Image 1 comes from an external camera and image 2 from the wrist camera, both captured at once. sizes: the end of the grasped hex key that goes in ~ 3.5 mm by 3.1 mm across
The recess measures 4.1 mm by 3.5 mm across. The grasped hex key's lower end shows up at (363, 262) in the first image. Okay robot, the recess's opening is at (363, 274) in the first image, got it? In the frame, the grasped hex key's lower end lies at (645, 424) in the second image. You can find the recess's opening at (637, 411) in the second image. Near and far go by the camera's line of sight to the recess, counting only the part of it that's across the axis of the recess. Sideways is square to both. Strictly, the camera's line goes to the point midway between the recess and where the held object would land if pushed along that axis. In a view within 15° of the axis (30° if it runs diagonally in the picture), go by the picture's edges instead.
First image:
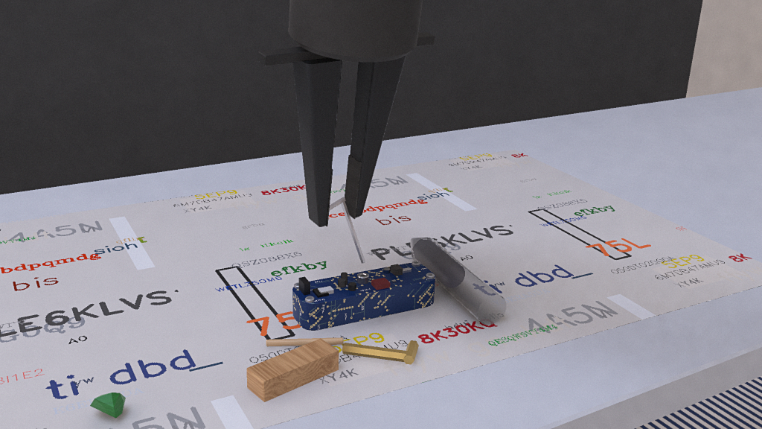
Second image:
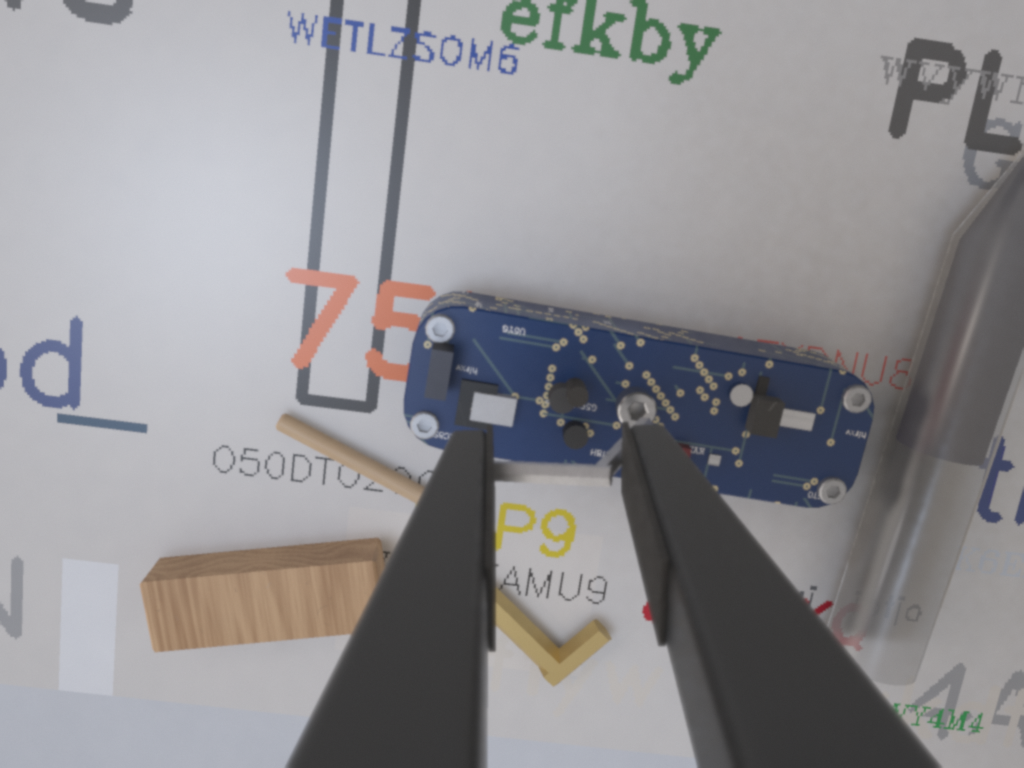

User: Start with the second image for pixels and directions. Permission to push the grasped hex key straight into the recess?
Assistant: No. Tilt the grasped hex key's back end 12° right and 14° farther from the camera, pivoting on its tip. Roll it 12° clockwise, as seen from its back end. Then guide it straight in.
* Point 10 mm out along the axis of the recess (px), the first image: (363, 262)
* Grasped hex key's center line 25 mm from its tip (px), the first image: (353, 232)
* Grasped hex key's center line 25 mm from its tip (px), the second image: (625, 446)
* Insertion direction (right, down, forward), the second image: [-0.02, -0.25, 0.97]
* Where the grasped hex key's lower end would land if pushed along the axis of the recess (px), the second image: (638, 411)
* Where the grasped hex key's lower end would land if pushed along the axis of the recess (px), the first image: (363, 274)
